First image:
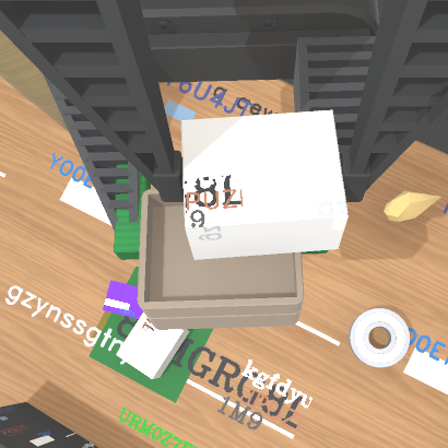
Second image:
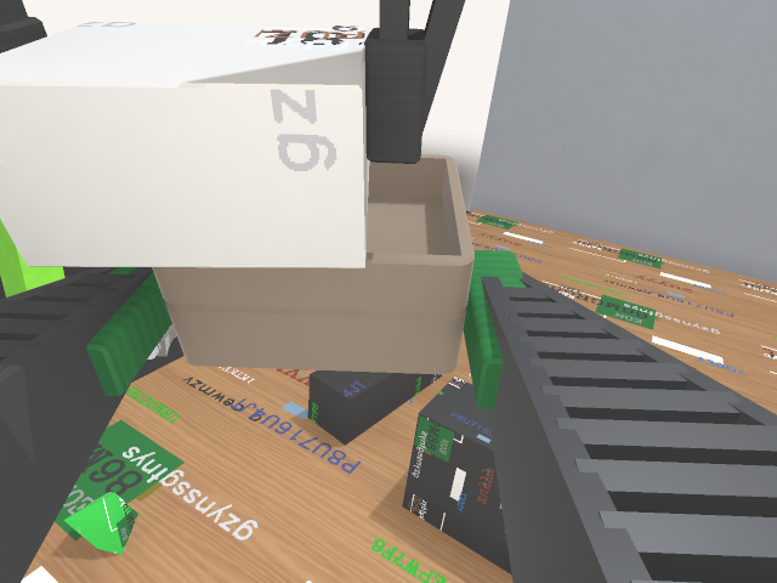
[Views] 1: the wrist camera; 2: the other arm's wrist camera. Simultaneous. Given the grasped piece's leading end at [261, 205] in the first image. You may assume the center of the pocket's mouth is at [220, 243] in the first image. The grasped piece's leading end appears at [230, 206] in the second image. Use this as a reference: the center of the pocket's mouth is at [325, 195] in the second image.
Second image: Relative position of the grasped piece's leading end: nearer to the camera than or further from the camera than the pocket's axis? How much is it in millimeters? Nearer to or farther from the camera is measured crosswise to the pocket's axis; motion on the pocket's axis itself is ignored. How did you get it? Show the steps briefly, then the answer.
The second image: leading end at [230, 206], pocket at [325, 195]
The first image: leading end at [261, 205], pocket at [220, 243]
Let g be the gap along the axis, d the offset away from the second image's camera, and s the offset to the right in the second image
s ≈ -15.3 mm
In the second image it looks -1.0 mm out along the axis: 0.89 g + 0.45 d + 0.05 s = -1.0
In the first image it looks 9.4 mm out along the axis: 0.41 g - 0.91 d - 0.11 s = 9.4
Solving: g = 3.3 mm, d = -7.0 mm
Answer: 7.0 mm nearer
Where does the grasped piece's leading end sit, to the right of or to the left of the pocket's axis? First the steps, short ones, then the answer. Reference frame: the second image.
Leading end at [230, 206], pocket at [325, 195]
Gap along the axis ≈ 3.2 mm
Pushed straight in, it lands at [234, 224]
Its miss has a component of 94.0 px to the left
Scale that way ≈ 6.14 px/mm
Offset = 94.0 / 6.14 = 15.3 mm
Answer: left
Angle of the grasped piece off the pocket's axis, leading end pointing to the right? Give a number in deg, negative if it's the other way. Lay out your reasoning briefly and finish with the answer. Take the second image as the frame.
Leading end at [230, 206]
20 mm back along its center line: [200, 64]
If it were straight, that would be at [200, 64]
The difference has a component of 0.0 px to the right
At about 8.32 px/mm, that's 0.0 / 8.32 = 0.0 mm
Its back end leans asin(0.0 / 20) = 0° that way
Answer: 0
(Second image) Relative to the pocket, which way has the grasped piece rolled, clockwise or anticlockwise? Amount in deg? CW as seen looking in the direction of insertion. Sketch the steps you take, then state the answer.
Across its leading end, its midline runs from [91, 205] to [367, 207]
Matched to the pocket, that would run from [94, 202] to [367, 210]
So it's rolled about 3° anticlockwise
Answer: 3° anticlockwise
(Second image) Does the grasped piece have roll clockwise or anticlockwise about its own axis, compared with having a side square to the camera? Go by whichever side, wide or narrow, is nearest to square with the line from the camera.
clockwise
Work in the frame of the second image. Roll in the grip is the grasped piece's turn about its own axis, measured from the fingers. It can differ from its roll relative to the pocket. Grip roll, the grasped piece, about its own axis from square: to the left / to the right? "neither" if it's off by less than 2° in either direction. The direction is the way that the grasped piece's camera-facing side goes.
right
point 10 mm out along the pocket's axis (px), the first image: [217, 229]
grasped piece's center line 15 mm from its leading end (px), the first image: [261, 179]
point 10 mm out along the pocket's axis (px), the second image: [321, 138]
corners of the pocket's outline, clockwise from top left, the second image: [229, 152], [445, 158], [461, 255], [157, 246]
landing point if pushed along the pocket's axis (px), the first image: [261, 210]
